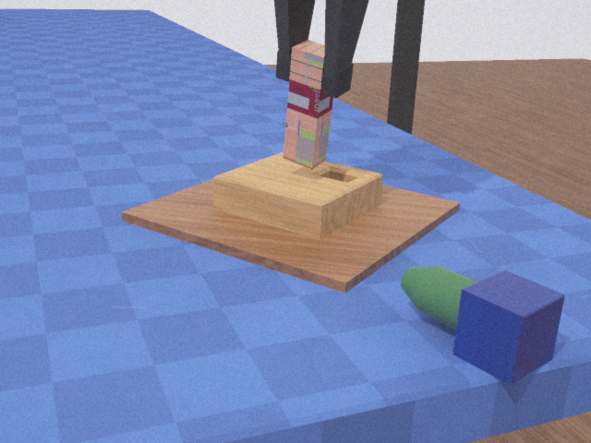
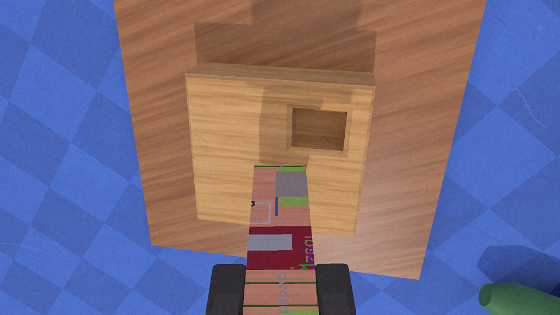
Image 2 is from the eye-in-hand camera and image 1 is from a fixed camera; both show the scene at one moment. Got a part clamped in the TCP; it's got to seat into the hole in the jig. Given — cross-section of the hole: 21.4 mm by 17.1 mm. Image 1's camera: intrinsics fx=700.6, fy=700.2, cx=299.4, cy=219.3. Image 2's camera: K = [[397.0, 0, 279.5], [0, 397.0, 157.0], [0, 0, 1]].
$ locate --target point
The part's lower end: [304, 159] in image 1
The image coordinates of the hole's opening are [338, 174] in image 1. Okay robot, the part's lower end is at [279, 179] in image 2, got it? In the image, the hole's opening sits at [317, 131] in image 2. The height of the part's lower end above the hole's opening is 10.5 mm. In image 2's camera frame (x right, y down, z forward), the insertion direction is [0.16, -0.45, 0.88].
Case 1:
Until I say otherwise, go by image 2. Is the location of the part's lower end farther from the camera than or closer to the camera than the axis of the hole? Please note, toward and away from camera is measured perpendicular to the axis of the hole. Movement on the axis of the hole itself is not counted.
farther
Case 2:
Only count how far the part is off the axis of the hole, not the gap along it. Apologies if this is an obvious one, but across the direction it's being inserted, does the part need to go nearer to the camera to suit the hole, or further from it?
nearer
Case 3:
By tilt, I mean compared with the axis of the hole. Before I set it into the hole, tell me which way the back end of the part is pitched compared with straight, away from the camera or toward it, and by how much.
Away from the camera by 8°
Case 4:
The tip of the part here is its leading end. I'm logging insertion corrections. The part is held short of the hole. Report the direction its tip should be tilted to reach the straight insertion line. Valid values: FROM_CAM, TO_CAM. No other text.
FROM_CAM
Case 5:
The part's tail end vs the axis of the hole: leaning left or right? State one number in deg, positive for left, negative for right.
-11
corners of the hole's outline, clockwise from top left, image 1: [315, 174], [330, 167], [360, 174], [346, 181]
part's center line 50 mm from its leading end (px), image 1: [312, 79]
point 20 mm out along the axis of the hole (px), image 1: [340, 141]
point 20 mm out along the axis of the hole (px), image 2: [313, 153]
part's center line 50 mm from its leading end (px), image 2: [280, 287]
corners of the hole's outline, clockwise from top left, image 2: [291, 109], [347, 113], [343, 153], [290, 148]
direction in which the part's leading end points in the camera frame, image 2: [0.00, -0.60, 0.80]
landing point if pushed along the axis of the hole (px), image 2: [283, 167]
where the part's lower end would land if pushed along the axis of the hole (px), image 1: [303, 176]
